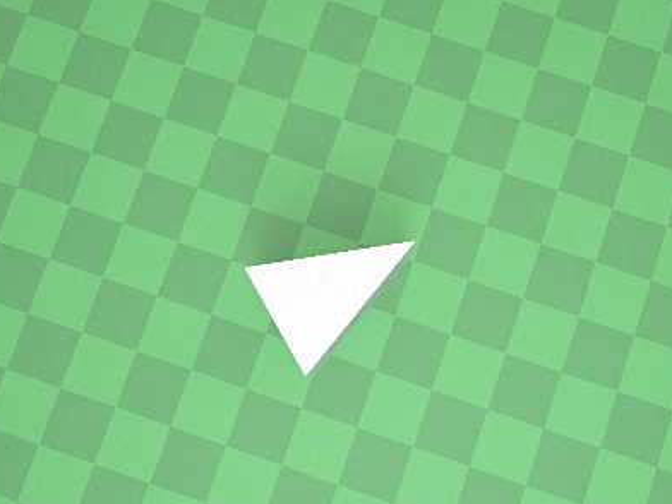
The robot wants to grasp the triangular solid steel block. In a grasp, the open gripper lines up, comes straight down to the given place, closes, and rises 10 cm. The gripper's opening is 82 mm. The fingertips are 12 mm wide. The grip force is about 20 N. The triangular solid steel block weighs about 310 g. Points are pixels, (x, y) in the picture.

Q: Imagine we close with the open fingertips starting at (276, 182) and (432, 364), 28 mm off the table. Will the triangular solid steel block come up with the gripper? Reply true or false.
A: true
